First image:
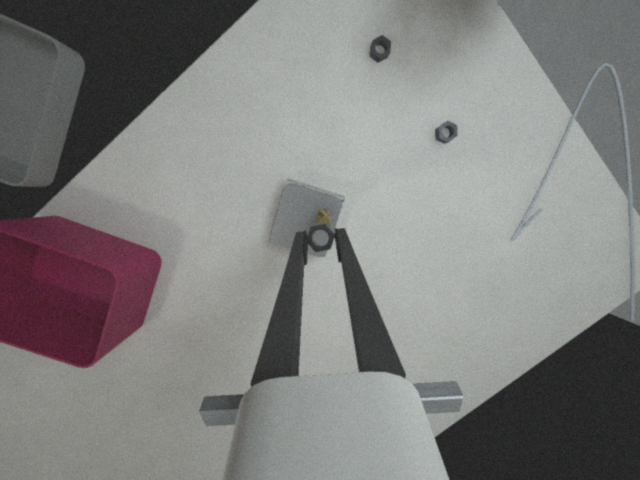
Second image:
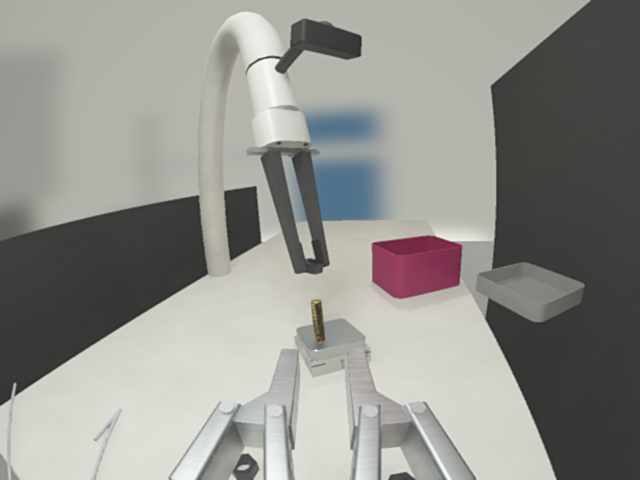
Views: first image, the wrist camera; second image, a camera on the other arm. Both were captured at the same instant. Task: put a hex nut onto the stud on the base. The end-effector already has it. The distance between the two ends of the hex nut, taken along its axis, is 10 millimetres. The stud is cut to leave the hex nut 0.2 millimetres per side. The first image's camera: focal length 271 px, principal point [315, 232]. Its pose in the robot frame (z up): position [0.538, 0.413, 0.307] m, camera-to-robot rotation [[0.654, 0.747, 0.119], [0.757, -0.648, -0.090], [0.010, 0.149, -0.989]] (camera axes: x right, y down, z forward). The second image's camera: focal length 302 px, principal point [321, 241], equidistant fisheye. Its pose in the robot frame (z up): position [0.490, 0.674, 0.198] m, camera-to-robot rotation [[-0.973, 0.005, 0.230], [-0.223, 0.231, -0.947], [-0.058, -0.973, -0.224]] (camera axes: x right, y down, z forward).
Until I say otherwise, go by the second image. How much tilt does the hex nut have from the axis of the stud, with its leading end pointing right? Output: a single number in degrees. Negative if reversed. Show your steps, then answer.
Leading end at [311, 270]
10 mm back along its center line: [313, 261]
If it were straight, that would be at [310, 261]
The difference has a component of 2.2 px right
At about 1.0 px/mm, that's 2.2 / 1.0 = 2.2 mm
Its rear end leans asin(2.2 / 10) = 13° that way, so its leading end points left
Answer: -13
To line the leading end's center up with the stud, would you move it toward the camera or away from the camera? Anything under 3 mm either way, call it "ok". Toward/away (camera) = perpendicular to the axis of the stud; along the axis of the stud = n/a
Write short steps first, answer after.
Leading end at [311, 270], stud at [316, 300]
Gap along the axis ≈ 30.3 mm
Pushed straight on, it lands at [314, 299]
Its miss has a component of 1.7 px away from the camera
Scale that way ≈ 0.32 px/mm
Offset = 1.7 / 0.32 = 5.3 mm
Answer: toward
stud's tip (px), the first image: [323, 223]
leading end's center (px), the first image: [321, 237]
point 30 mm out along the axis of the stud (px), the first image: [324, 230]
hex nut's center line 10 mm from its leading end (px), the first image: [320, 238]
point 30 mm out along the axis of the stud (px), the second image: [313, 272]
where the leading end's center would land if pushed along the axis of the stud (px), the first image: [321, 228]
